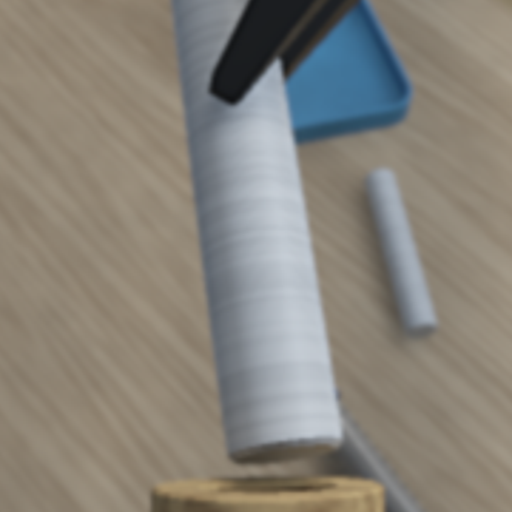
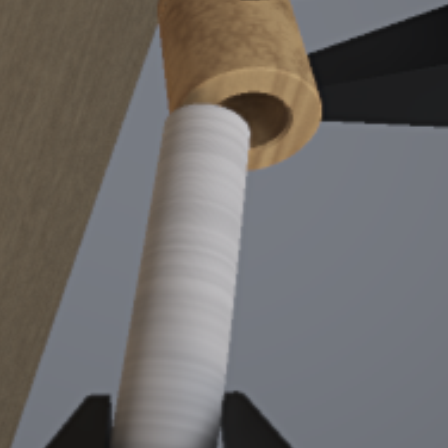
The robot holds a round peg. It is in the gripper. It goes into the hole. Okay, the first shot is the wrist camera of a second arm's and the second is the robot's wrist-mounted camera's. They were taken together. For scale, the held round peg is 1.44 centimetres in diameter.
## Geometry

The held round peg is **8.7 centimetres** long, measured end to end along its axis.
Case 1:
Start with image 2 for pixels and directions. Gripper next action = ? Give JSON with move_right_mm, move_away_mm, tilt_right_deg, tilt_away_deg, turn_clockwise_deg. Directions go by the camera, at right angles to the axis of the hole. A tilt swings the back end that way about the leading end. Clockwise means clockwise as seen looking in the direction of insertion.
{"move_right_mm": 6.9, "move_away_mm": 4.6, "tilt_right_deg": 13, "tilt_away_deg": -4, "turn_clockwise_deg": 0}
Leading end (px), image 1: (285, 455)
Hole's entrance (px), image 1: (267, 486)
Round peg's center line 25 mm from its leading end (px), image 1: (257, 264)
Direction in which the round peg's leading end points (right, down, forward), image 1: [0.14, 0.94, -0.32]
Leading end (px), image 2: (207, 127)
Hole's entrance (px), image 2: (247, 124)
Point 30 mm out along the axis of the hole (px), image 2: (276, 270)
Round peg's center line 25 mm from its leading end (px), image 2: (189, 260)
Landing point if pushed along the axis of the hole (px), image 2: (205, 114)
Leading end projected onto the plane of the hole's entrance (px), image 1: (286, 479)

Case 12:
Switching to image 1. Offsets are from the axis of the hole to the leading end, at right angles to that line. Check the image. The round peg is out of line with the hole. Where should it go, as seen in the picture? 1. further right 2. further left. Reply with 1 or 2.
2

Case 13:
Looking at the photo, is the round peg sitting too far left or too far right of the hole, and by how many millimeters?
Too far right, 2.2 mm
